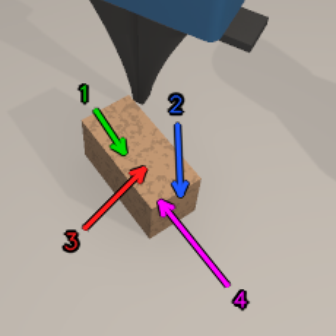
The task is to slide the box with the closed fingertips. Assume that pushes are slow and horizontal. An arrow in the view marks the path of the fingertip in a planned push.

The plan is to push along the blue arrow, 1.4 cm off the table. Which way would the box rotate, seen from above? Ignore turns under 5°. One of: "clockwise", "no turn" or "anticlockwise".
clockwise
